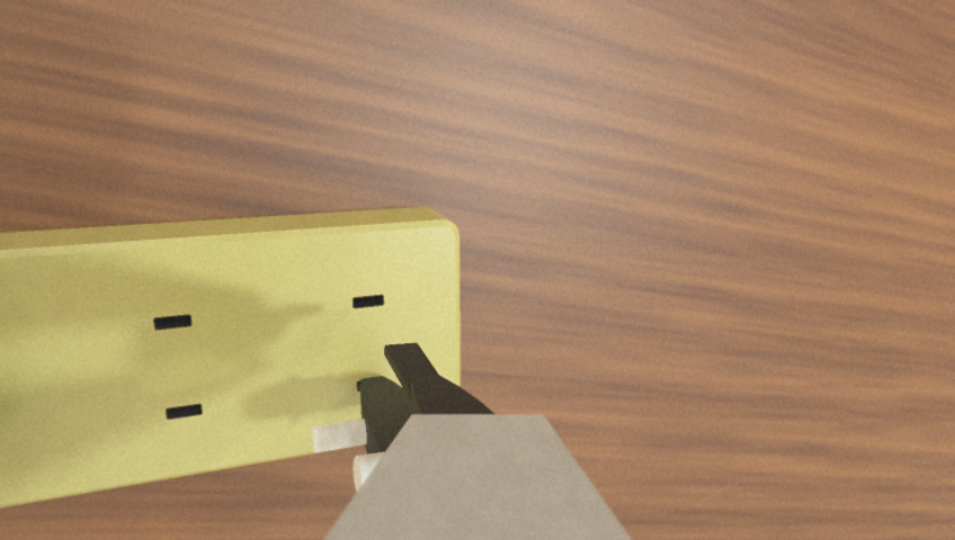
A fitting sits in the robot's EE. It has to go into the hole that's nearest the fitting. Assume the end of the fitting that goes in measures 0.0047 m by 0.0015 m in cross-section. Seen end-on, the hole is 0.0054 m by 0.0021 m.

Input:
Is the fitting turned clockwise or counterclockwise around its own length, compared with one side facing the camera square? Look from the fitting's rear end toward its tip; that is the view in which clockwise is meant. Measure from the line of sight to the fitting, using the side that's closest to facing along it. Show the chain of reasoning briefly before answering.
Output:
Across its tip, its midline runs from (383, 349) to (417, 346)
Square to the camera, that would run from (385, 357) to (415, 338)
So it's rolled about 32° clockwise
Final answer: clockwise
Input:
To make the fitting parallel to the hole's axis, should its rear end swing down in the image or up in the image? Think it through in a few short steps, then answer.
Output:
Tip at (400, 348)
10 mm back along its center line: (422, 382)
If it were straight, that would be at (419, 376)
The difference has a component of 6.6 px down in the image
At about 7.36 px/mm, that's 6.6 / 7.36 = 0.9 mm
Its rear end leans asin(0.9 / 10) = 5° that way, so its tip points up in the image
Final answer: up
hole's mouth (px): (368, 301)
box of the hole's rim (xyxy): [352, 294, 384, 309]
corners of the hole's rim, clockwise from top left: (352, 297), (384, 294), (384, 305), (352, 309)
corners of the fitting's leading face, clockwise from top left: (384, 344), (417, 342), (416, 351), (383, 354)
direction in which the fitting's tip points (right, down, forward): [-0.37, -0.34, 0.87]
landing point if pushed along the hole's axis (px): (369, 301)
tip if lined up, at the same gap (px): (398, 348)
